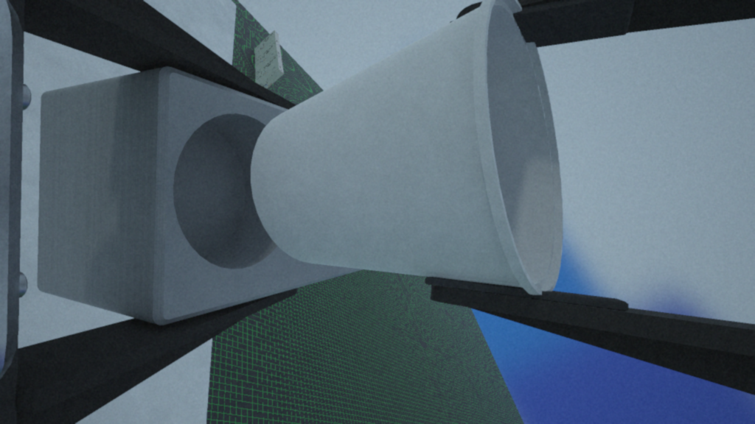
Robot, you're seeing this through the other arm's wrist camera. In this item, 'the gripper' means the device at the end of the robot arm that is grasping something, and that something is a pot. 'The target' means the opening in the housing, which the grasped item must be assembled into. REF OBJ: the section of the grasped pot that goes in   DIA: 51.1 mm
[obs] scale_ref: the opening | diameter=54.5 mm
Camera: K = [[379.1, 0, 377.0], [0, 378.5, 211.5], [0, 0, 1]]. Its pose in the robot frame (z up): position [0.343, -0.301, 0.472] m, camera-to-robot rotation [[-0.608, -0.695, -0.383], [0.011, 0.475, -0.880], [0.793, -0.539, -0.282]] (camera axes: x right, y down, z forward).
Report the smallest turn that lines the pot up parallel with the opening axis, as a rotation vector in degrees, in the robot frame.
[0, -10, 5]

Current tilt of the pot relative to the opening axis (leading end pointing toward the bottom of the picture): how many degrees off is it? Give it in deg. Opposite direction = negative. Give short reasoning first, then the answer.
Leading end at (314, 186)
50 mm back along its center line: (453, 160)
If it were straight, that would be at (462, 188)
The difference has a component of 26.8 px toward the top of the picture
At about 3.73 px/mm, that's 26.8 / 3.73 = 7.2 mm
Its tail end leans asin(7.2 / 50) = 8° that way, so its leading end points toward the bottom of the picture
So: 8

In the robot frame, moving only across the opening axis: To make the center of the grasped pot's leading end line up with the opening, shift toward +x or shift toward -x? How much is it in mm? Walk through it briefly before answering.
Move toward the bottom of the picture ≈ 2.4 mm, along [-0.70, 0.43, -0.57]
Move away from the viewer ≈ -5.4 mm, along [-0.59, -0.80, 0.13]
x: 2.4 × -0.7 + -5.4 × -0.59 = 1.5 mm
So: 1.5 mm +x

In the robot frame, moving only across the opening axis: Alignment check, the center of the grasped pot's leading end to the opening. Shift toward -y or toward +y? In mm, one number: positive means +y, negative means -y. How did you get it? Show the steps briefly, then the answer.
Move toward the bottom of the picture ≈ 2.4 mm, along [-0.70, 0.43, -0.57]
Move away from the viewer ≈ -5.4 mm, along [-0.59, -0.80, 0.13]
y: 2.4 × 0.43 + -5.4 × -0.8 = 5.4 mm
So: 5.4

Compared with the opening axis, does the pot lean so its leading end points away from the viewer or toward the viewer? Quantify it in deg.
7° away

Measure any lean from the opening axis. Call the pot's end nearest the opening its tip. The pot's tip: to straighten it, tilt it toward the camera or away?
Toward, by 7°.

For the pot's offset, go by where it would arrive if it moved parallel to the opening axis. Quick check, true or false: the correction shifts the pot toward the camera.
True

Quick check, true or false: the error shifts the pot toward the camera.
False

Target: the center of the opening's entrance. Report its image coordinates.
(244, 192)

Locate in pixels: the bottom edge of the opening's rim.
(244, 267)

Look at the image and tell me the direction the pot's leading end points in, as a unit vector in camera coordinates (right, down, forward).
[-0.82, 0.10, 0.56]

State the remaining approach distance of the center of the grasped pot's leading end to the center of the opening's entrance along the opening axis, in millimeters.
26.4 mm

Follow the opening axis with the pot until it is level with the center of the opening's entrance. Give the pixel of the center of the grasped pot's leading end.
(255, 185)

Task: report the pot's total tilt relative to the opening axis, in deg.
11
